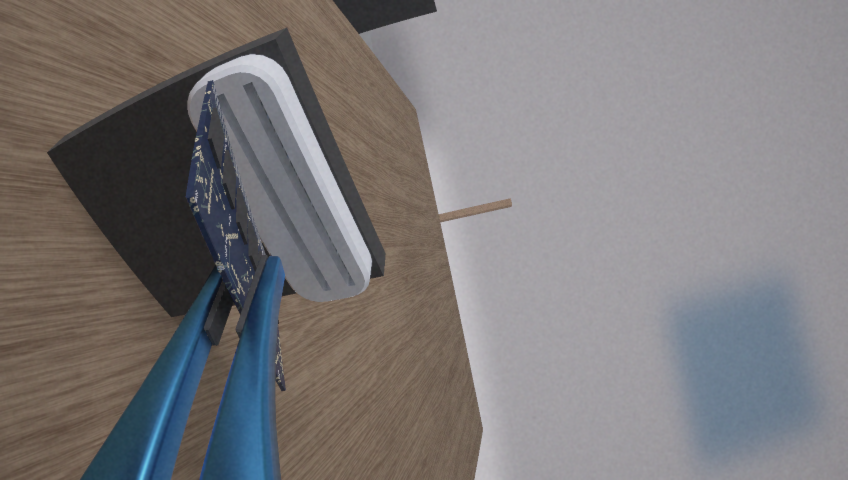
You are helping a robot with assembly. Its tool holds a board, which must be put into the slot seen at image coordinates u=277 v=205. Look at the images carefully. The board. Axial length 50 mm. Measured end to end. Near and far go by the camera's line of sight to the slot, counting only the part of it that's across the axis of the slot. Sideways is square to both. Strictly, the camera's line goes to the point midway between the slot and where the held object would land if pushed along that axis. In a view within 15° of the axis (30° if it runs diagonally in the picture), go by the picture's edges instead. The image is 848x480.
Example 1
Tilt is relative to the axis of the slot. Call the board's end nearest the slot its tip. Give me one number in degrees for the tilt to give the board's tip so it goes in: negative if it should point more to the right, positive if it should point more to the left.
-17°
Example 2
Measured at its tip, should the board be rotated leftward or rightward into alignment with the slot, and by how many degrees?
Rightward, 17°
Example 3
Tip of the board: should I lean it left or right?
Right.
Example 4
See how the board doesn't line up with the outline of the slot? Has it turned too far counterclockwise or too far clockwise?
clockwise
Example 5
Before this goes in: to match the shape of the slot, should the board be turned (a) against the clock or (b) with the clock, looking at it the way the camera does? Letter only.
a
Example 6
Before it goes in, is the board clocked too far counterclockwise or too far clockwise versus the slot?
clockwise
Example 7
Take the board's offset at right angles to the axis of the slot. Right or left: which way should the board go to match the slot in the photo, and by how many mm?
Right, 12.0 mm
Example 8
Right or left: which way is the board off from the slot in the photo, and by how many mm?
Left, 12.0 mm
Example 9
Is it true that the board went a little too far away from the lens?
No
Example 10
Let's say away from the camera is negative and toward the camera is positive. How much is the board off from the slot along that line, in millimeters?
+3.2 mm
